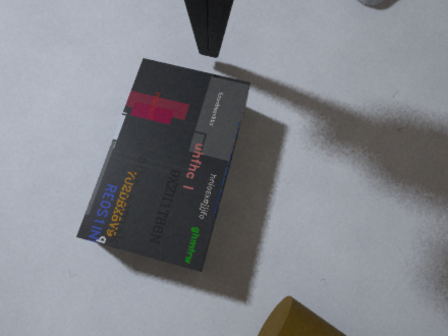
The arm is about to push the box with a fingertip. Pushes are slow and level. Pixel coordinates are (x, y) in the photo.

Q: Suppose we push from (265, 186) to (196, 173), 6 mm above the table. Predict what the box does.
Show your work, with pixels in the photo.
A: In the photo, it goes mostly left.
The center of mass is at (172, 163). Projected to the push's height, it's at (173, 167).
The push's line passes through the center of mass.
Pushing left, through the center of mass, slides it with almost no turn.
Answer: It slides along with almost no turn.
